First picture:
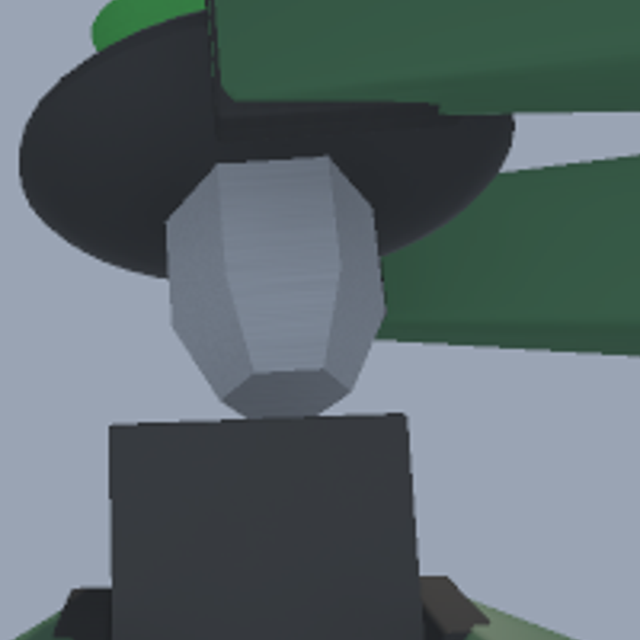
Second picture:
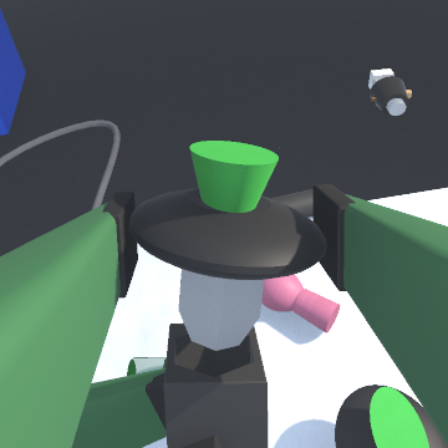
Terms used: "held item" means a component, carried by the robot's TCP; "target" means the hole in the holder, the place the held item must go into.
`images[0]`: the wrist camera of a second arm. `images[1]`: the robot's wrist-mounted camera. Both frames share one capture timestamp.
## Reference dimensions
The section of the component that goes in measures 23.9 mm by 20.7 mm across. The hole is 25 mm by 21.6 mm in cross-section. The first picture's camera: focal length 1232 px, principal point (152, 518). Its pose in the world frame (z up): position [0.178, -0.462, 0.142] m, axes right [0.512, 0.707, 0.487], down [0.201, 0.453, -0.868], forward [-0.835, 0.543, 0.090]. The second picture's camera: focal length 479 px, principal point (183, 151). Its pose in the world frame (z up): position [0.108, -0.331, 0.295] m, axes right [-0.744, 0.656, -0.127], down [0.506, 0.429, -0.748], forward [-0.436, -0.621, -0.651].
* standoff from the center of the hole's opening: 6.3 mm
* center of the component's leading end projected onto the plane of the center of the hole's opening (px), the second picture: (215, 357)
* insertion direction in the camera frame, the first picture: [0.03, 0.98, -0.22]

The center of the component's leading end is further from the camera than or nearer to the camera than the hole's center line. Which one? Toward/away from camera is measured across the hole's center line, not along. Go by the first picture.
further

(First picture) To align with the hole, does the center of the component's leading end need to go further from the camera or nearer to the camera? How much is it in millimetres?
nearer, 0.7 mm
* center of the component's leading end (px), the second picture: (214, 335)
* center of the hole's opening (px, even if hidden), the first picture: (252, 452)
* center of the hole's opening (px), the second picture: (213, 349)
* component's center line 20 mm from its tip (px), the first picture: (270, 238)

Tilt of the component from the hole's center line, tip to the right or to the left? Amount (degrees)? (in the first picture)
right, 2°

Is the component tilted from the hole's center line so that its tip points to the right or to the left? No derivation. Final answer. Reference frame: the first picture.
right
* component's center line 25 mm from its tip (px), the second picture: (223, 247)
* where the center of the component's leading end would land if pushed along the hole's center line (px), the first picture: (288, 452)

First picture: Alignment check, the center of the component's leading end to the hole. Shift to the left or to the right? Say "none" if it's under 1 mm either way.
left

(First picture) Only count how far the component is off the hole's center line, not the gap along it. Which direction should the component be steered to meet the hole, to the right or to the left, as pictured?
It should be steered to the left.

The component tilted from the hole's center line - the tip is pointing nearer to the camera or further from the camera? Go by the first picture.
nearer
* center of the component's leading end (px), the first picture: (285, 396)
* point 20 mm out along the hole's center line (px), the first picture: (244, 279)

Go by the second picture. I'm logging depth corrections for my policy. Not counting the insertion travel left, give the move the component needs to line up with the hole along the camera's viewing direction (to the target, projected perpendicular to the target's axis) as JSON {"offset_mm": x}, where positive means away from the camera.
{"offset_mm": 3.9}

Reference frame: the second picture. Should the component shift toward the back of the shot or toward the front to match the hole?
Toward the back

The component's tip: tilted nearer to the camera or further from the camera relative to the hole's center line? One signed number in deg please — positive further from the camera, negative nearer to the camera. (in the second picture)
-2
